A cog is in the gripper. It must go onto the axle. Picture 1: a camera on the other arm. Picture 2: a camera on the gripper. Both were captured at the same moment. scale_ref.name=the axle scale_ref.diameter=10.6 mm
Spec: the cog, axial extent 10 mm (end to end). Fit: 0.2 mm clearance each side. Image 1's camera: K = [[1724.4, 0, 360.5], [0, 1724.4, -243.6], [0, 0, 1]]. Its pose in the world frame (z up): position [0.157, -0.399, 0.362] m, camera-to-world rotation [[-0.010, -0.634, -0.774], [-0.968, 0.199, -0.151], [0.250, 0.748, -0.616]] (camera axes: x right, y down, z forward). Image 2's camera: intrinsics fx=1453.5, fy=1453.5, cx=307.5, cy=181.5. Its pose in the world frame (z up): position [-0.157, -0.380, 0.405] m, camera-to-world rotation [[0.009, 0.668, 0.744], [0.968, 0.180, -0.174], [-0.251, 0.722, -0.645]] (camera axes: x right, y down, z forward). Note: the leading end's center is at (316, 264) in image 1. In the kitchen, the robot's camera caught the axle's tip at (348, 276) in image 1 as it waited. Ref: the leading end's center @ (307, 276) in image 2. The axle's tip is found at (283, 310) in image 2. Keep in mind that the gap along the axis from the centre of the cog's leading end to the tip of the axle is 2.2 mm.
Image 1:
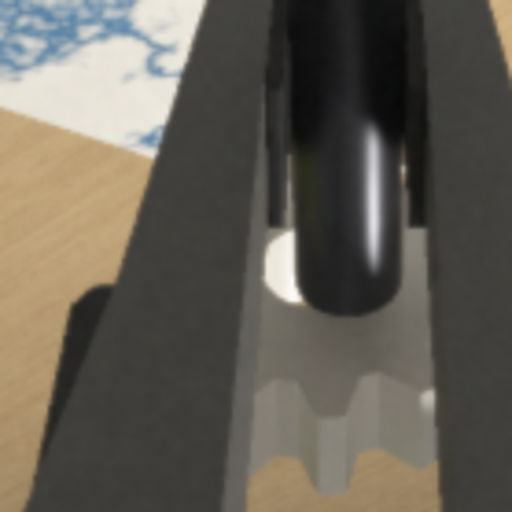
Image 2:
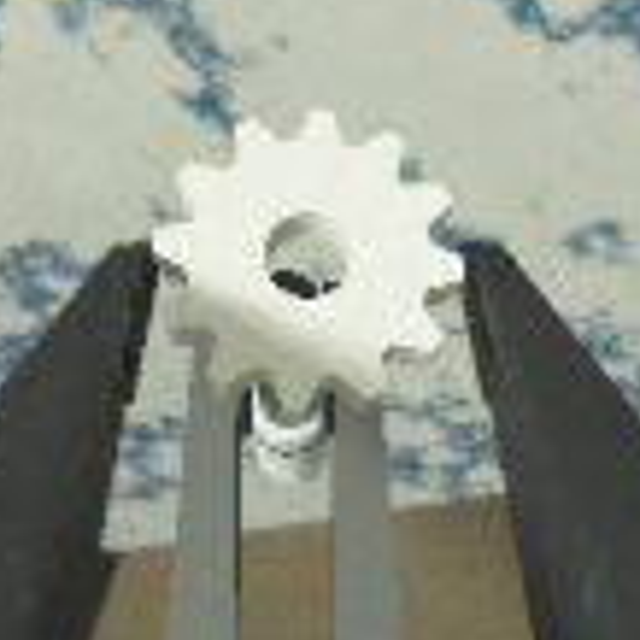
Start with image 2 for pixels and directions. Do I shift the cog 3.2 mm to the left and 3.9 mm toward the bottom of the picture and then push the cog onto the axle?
Yes. It's already straight, so go ahead.
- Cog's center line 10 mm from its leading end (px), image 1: (318, 337)
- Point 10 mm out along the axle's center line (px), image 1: (348, 350)
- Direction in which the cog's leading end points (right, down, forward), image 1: [0.00, -0.89, -0.47]
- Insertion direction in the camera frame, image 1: [0.00, -0.89, -0.47]
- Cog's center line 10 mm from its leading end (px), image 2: (307, 255)
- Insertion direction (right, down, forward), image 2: [0.00, 0.33, 0.95]
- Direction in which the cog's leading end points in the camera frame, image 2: [0.00, 0.33, 0.95]
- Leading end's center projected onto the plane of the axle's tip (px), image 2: (307, 281)
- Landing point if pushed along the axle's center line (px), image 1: (316, 247)
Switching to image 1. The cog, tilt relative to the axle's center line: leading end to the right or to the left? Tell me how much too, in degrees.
0 deg
